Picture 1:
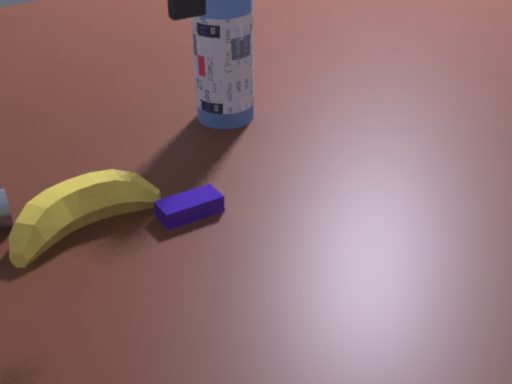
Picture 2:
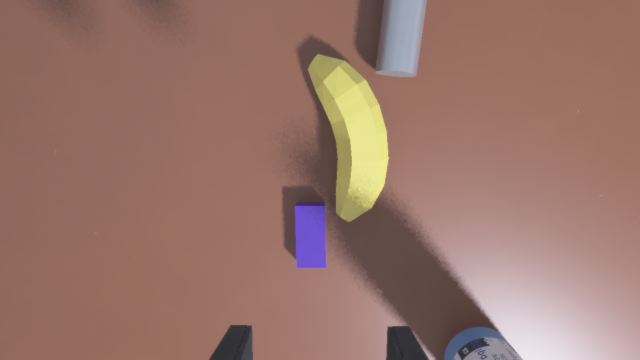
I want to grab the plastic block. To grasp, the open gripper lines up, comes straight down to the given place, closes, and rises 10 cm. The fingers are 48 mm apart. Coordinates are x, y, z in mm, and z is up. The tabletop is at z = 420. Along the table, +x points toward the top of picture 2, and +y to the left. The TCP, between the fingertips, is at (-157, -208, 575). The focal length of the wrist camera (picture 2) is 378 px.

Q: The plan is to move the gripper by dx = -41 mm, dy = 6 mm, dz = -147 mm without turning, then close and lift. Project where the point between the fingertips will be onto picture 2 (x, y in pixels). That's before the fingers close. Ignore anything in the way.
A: (312, 285)

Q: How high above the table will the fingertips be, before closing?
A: 8 mm

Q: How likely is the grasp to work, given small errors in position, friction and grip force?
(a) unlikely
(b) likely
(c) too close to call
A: a

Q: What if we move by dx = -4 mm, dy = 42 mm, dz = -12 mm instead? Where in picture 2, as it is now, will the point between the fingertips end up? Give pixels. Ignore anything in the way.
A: (212, 344)

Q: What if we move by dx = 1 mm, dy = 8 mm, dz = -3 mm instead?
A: (298, 344)

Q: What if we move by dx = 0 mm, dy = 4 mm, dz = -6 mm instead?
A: (309, 343)

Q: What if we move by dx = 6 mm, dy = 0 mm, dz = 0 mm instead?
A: (319, 338)

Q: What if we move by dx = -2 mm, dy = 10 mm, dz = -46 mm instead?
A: (299, 298)

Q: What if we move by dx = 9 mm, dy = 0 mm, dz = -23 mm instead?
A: (319, 300)
